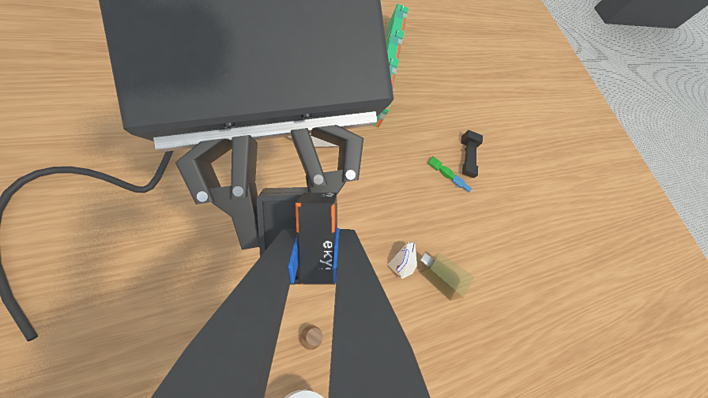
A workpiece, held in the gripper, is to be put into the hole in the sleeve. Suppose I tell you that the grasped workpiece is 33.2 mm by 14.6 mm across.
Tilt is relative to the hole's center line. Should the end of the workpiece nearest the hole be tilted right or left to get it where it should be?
left
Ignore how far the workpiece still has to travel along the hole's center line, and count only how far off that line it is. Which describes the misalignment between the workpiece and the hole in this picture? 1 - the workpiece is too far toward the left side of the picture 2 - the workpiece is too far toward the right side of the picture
2
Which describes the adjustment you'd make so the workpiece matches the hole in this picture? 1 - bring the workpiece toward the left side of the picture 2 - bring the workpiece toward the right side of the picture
1
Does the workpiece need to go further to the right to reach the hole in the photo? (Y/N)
N
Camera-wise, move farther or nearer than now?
Farther
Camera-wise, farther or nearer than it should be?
Nearer
